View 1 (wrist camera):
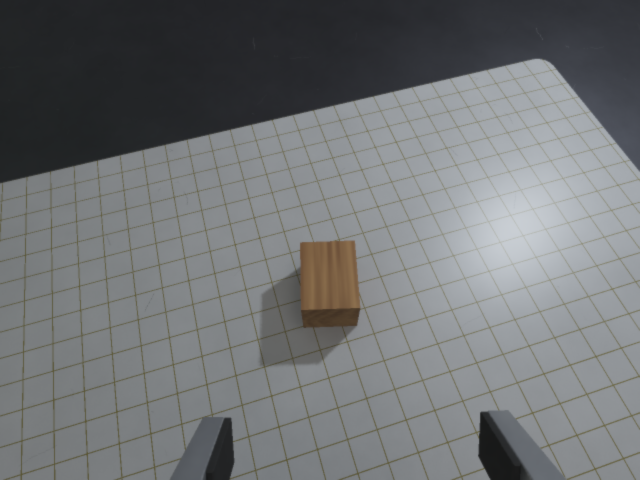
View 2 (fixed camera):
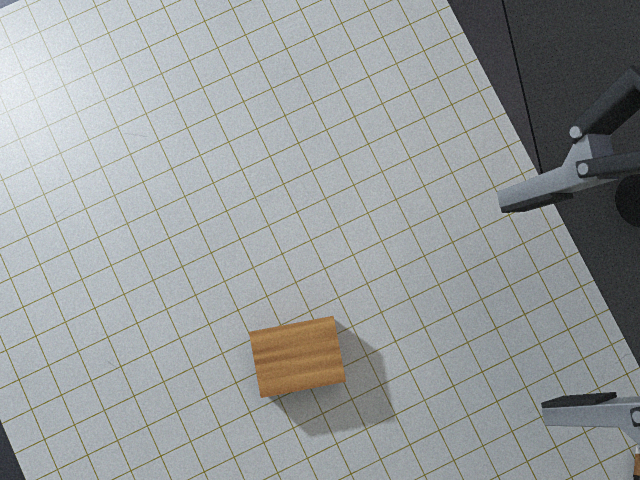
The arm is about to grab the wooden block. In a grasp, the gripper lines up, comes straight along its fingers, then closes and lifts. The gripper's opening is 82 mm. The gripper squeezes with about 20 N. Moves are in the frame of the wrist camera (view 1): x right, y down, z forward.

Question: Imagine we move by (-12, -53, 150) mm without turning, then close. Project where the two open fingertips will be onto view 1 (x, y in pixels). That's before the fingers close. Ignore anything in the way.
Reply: (258, 261) and (381, 258)

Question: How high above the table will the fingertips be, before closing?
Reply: 32 mm

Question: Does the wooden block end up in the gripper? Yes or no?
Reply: Yes
